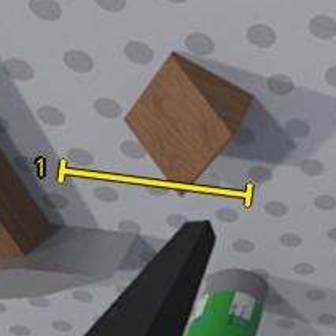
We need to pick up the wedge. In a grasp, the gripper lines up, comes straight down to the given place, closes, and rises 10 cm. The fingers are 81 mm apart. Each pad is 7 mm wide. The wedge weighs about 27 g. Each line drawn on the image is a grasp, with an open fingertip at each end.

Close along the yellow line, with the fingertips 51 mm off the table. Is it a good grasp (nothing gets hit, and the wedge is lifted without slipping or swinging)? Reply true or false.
false
